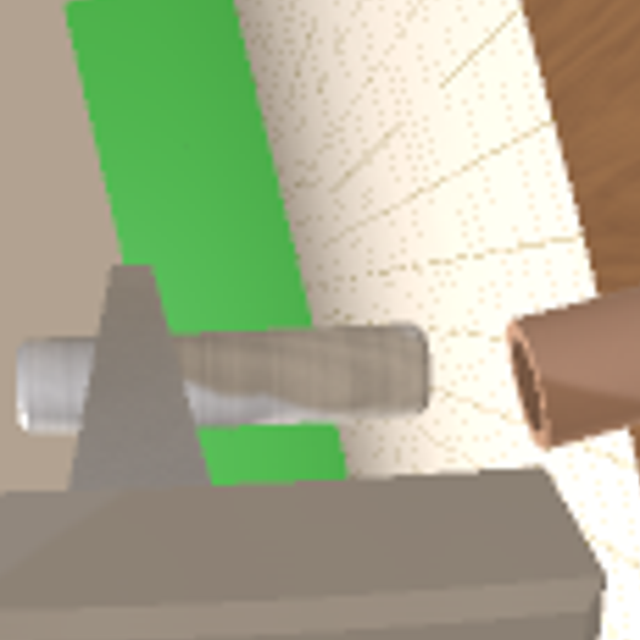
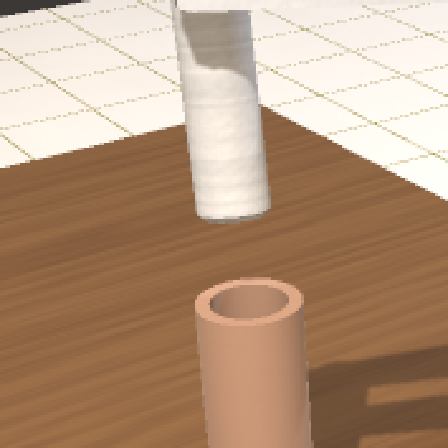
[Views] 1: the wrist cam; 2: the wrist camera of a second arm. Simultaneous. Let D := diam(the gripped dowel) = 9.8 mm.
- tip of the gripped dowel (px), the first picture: (423, 369)
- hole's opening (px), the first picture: (527, 385)
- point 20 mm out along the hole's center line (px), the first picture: (342, 431)
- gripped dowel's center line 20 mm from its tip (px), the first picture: (230, 378)
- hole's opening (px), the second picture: (248, 301)
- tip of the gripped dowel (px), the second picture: (234, 216)
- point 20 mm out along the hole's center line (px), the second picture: (237, 159)
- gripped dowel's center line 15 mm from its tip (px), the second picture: (221, 102)
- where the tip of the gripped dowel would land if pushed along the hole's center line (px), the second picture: (240, 287)
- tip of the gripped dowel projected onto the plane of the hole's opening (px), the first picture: (519, 345)
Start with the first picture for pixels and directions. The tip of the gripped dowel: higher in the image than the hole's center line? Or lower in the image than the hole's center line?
higher
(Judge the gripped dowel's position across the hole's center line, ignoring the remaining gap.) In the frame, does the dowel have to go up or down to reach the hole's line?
It has to go down in the frame.
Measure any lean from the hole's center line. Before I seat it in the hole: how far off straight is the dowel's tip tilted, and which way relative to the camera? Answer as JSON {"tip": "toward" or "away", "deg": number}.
{"tip": "away", "deg": 4}
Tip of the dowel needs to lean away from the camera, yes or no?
No
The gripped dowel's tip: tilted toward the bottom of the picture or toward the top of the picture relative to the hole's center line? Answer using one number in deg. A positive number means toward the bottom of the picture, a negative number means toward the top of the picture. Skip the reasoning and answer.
11
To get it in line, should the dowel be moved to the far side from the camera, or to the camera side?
To the far side from the camera, 1.5 mm.
